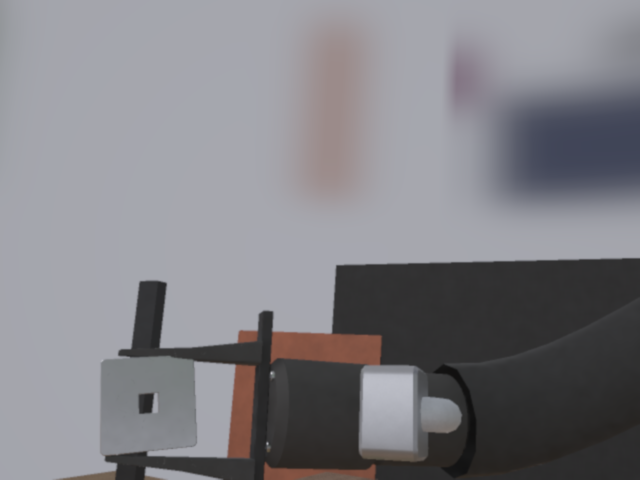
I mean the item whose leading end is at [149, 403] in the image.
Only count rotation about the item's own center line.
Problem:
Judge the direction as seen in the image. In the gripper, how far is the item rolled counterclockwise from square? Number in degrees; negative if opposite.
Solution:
7

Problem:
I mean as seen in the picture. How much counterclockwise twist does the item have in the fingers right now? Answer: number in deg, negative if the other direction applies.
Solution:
7

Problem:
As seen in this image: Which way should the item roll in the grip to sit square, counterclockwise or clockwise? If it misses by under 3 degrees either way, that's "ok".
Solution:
Clockwise
